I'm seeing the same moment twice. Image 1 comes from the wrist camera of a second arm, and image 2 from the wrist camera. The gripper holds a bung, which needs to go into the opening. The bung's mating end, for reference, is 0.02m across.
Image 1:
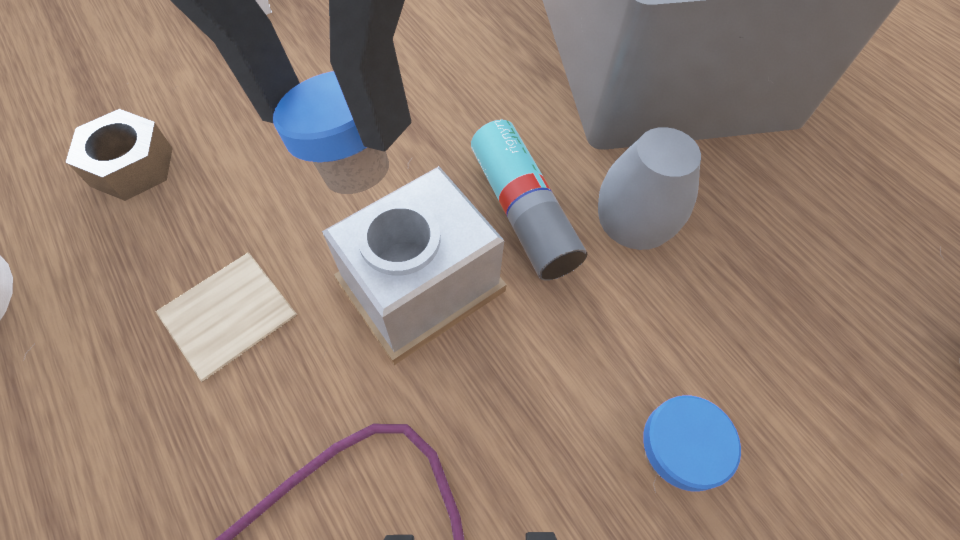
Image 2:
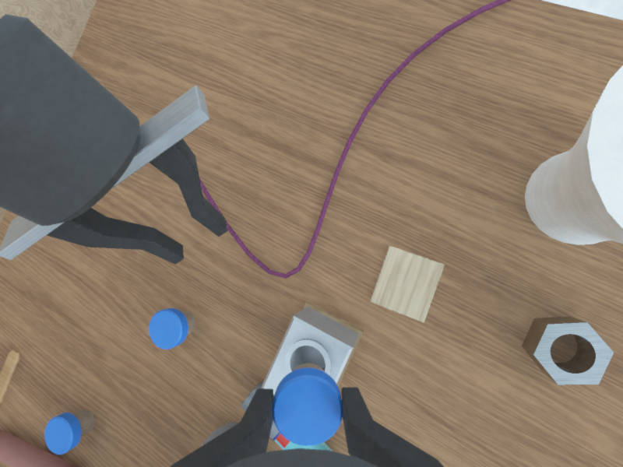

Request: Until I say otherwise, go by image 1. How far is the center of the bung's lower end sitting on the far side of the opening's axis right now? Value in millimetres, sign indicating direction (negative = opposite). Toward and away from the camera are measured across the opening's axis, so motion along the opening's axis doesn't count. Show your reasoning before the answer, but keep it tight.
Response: Image 1: leading end at (357, 170), opening at (398, 234)
Image 2: leading end at (308, 383), opening at (307, 364)
Let g be the gap along the axis, d the offset away from image 1's camera, and s the offset to the right in image 1
s ≈ -7.7 mm
In image 1 it looks 19.6 mm out along the axis: 0.54 g + 0.84 d + 0.03 s = 19.6
In image 2 it looks 5.4 mm across the axis (right is positive): 0.99 d - 0.14 s = 5.4
Solving: g = 29.9 mm, d = 4.4 mm
=> 4.4
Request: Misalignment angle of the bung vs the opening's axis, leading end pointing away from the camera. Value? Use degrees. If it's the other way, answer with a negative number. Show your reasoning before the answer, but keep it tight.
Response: Leading end at (357, 170)
20 mm back along its center line: (330, 111)
If it were straight, that would be at (343, 120)
The difference has a component of 13.2 px away from the camera
At about 2.95 px/mm, that's 13.2 / 2.95 = 4.5 mm
Its rear end leans asin(4.5 / 20) = 13° that way, so its leading end points towards the camera
=> -13
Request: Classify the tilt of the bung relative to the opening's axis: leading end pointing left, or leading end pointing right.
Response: Right
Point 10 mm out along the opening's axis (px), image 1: (395, 217)
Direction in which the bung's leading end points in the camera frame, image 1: [0.16, 0.62, 0.76]
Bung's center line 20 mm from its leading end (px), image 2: (307, 407)
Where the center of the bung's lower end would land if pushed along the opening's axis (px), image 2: (322, 361)
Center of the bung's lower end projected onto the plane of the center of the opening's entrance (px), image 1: (373, 228)
